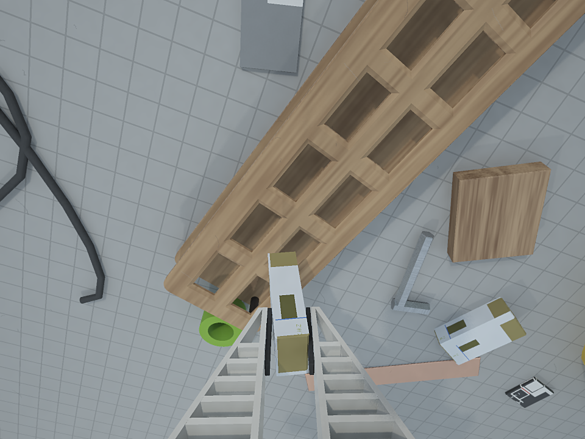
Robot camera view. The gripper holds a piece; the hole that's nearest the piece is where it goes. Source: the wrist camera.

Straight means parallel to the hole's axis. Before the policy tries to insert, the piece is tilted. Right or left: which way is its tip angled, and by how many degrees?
Left, 7 degrees
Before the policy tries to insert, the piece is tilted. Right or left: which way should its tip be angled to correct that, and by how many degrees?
Right, 7 degrees
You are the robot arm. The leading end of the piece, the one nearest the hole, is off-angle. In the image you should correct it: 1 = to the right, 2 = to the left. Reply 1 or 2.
1
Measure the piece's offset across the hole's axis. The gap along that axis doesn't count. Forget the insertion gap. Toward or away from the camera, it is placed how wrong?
Too far away from the camera
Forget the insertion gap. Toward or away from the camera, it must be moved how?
Toward the camera
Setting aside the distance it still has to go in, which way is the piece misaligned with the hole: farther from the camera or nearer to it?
Farther
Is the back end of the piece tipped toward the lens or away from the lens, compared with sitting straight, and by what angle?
Away from the lens, 5°
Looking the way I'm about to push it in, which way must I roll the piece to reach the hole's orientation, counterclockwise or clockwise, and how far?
Clockwise, 37°.
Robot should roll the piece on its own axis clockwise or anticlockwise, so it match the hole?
clockwise
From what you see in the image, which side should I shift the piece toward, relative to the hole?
The right
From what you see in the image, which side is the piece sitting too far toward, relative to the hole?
The left
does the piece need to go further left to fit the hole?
no
